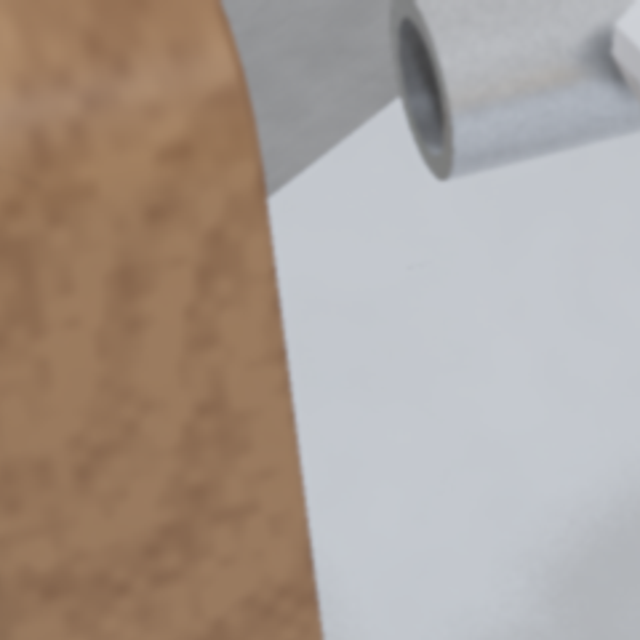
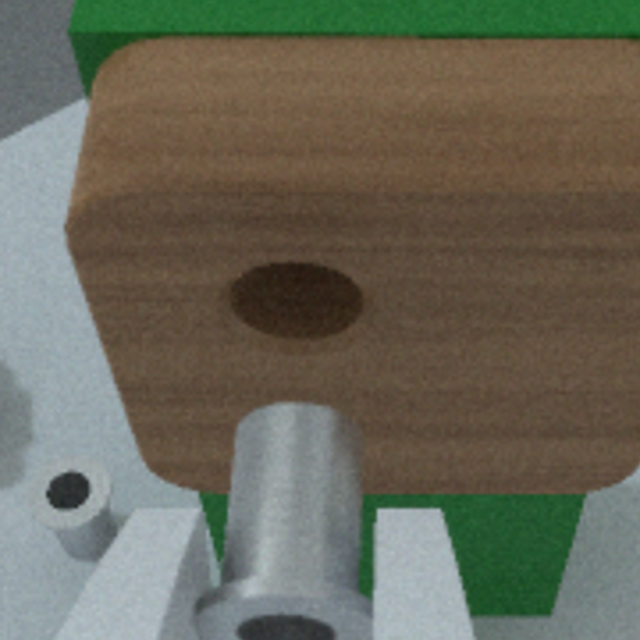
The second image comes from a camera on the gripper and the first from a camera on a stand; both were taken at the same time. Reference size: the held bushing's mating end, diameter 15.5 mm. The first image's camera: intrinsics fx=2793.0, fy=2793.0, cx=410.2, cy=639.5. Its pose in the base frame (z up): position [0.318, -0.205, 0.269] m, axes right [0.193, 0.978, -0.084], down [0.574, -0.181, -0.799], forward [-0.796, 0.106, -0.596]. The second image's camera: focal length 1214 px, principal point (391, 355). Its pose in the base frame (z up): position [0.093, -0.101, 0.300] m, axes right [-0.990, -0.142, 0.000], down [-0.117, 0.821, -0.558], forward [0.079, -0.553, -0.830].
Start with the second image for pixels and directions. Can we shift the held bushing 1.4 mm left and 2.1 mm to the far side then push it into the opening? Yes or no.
Yes. It's already straight, so go ahead.
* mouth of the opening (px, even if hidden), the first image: (184, 173)
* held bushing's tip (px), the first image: (421, 86)
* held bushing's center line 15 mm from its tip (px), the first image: (595, 43)
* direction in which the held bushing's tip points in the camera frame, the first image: [-0.94, 0.27, -0.19]
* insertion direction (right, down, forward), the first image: [-0.94, 0.26, -0.21]
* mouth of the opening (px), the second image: (296, 311)
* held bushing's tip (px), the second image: (300, 437)
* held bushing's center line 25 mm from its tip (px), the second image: (286, 631)
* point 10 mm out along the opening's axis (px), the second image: (292, 374)
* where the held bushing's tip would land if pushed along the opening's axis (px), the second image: (307, 302)
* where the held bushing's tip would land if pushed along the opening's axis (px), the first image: (176, 142)

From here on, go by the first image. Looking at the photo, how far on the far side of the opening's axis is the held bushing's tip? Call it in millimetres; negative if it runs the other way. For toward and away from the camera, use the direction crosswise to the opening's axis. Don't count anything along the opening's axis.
+0.5

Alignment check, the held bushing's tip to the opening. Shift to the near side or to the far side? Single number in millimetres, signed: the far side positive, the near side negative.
-0.5
